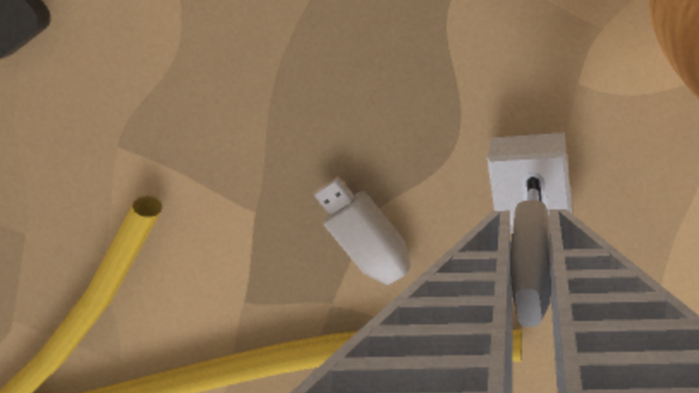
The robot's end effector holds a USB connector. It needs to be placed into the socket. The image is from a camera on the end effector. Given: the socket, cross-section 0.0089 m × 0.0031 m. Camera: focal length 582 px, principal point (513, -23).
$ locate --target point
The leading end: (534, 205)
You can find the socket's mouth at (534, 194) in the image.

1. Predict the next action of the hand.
It's lined up and straight, so guide it straight in.
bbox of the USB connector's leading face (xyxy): [527, 188, 541, 221]
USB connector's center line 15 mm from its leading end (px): (531, 250)
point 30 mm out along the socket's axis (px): (528, 292)
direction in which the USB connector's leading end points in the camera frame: [0.07, -0.21, 0.98]
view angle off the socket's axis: 33°
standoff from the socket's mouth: 3.8 mm
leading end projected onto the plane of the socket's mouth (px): (535, 195)
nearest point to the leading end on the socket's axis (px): (533, 204)
